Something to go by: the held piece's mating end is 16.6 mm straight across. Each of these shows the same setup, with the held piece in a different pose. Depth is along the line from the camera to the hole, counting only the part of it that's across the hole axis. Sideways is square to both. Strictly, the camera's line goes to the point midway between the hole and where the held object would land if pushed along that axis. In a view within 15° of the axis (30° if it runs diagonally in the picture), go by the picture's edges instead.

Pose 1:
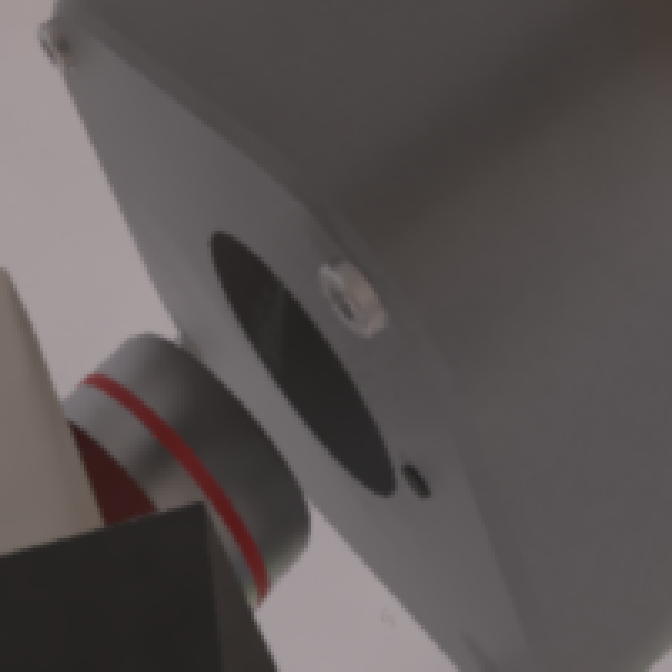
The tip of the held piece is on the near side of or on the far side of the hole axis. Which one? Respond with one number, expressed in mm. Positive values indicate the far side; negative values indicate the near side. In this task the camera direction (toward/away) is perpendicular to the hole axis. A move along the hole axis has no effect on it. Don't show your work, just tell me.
+2.9

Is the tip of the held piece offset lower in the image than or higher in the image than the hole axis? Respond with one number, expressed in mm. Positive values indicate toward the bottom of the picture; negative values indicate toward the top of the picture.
+0.7
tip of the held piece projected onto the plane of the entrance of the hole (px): [294, 375]

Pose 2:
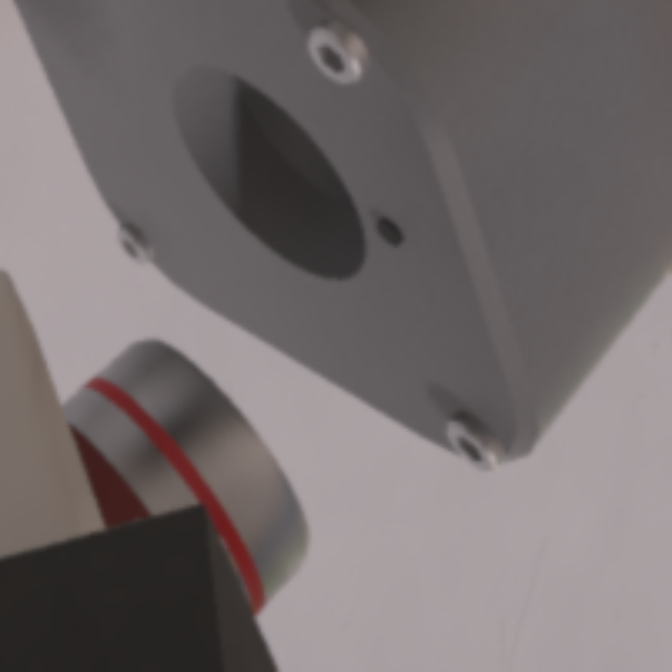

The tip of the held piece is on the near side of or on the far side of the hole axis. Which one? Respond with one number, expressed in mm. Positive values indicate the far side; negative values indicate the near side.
+0.6

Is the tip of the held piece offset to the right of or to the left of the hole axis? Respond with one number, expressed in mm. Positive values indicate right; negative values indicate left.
+10.5
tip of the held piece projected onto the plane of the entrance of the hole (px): [365, 288]

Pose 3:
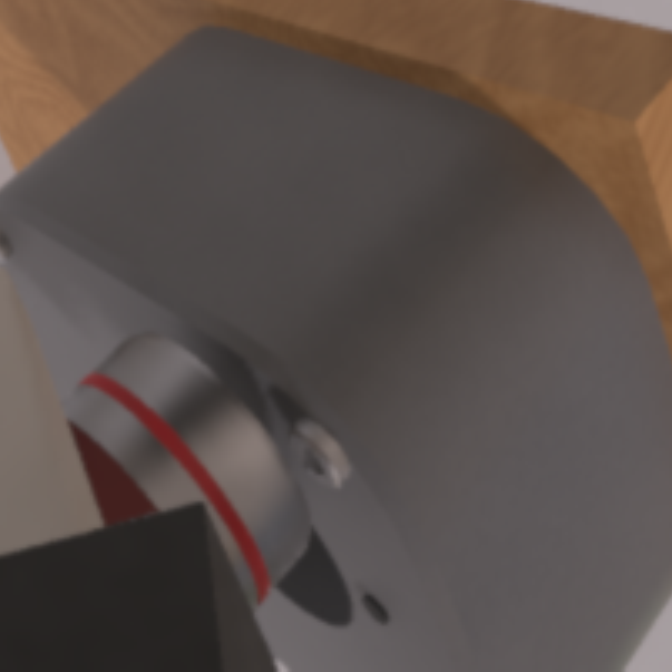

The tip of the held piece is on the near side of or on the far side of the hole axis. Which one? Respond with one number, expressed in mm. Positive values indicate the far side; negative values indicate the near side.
-14.1

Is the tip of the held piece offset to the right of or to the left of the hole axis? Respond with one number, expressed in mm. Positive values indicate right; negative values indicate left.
-4.8
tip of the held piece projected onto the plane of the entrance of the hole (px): [242, 407]

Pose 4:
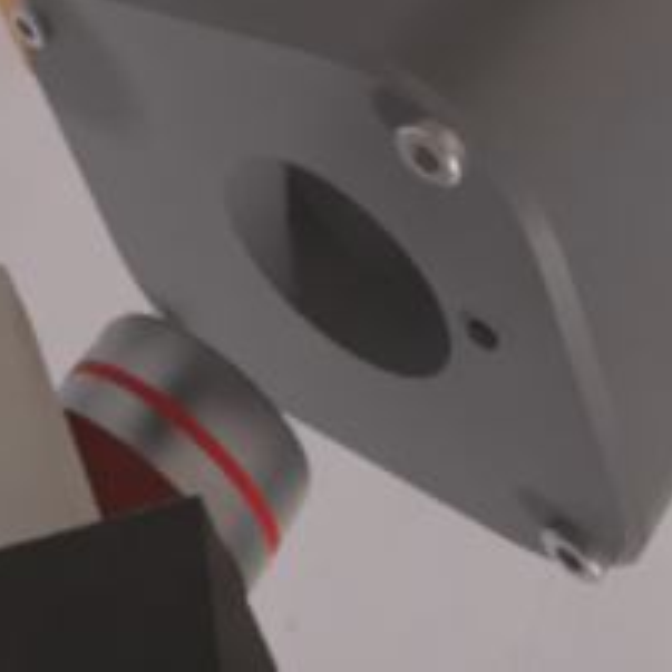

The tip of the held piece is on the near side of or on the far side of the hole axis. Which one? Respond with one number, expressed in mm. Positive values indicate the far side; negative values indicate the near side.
+4.5

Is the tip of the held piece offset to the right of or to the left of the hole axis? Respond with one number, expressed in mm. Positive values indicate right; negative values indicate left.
-0.3
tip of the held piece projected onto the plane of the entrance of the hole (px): [308, 283]

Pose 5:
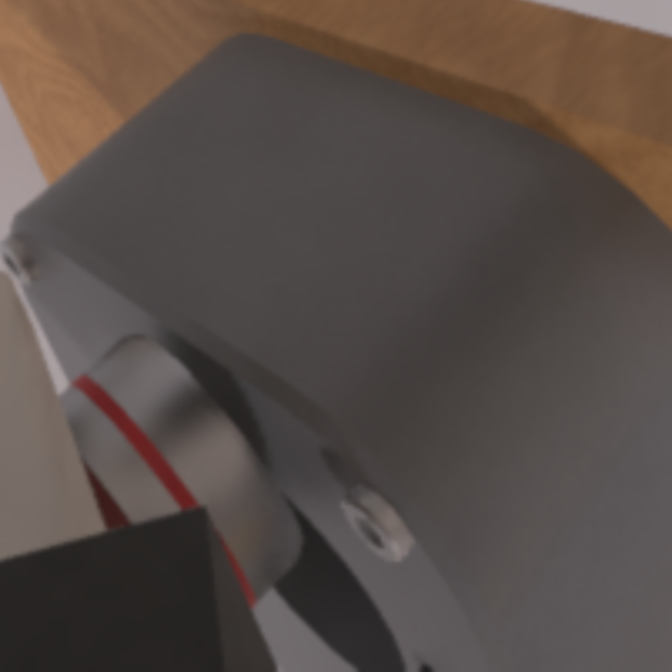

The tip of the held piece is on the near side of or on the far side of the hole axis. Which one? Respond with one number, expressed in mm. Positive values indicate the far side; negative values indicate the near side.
-10.8

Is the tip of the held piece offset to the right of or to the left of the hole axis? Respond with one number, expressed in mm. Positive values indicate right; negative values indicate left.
-8.6
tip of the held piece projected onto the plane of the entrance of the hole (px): [230, 418]

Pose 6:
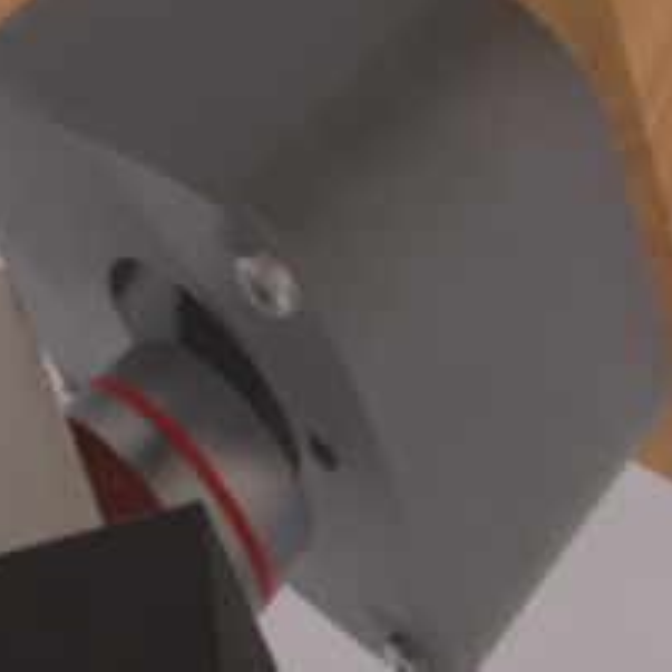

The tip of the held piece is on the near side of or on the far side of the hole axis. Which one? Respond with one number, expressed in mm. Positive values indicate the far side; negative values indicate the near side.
-4.1

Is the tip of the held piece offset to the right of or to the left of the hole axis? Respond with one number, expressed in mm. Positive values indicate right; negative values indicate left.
+4.3
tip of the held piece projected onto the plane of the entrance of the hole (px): [255, 406]
